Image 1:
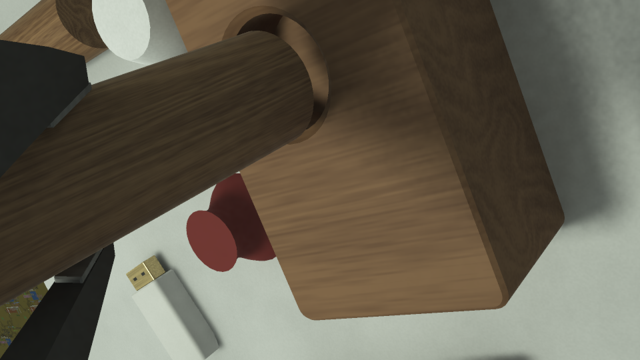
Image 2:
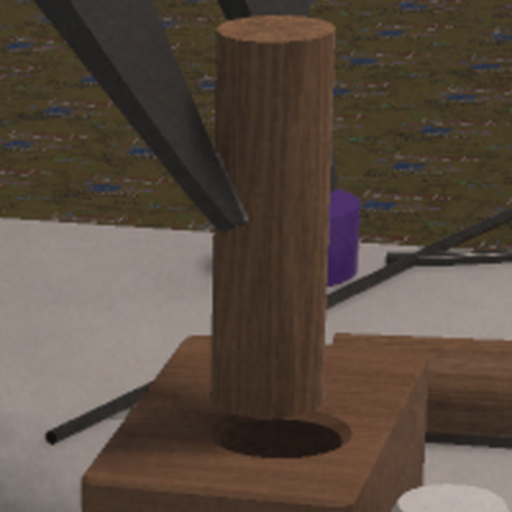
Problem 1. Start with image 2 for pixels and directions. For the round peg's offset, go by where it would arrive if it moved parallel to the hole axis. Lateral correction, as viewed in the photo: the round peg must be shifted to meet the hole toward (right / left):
Right
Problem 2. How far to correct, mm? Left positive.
-3 mm
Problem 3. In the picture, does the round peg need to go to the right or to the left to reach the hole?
It needs to go to the right.
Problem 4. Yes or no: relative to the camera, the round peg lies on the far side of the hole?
Yes
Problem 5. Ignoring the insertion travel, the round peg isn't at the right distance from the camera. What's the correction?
Bring it closer to the camera.
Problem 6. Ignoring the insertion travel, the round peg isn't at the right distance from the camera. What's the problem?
It's too far from the camera.
